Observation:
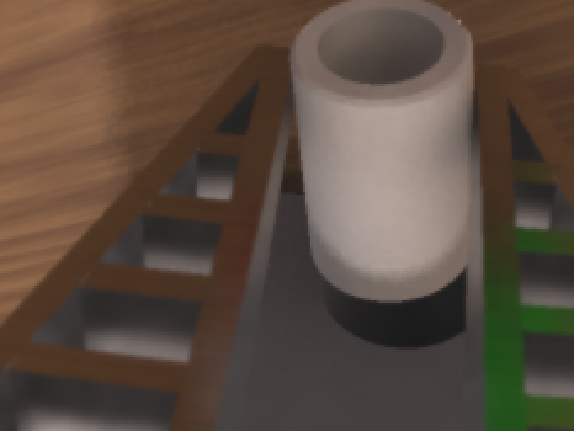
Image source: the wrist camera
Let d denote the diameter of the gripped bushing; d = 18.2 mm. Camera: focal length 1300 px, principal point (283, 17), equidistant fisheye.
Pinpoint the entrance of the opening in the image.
(403, 287)
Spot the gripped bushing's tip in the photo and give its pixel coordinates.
(392, 241)
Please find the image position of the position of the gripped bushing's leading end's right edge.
(473, 242)
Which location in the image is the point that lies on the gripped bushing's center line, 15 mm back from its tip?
(386, 141)
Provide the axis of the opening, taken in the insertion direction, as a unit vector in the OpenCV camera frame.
[0.01, 0.83, 0.56]
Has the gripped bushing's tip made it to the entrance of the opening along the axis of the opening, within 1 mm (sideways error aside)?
no
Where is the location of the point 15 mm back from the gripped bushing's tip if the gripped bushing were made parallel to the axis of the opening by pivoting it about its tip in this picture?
(398, 138)
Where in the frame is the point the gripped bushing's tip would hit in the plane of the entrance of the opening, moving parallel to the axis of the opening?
(388, 290)
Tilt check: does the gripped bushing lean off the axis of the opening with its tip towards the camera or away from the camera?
away
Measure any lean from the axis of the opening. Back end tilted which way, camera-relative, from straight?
Toward the camera.
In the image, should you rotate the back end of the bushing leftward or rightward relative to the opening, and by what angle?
Rightward, 5°
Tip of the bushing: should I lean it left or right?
Left.
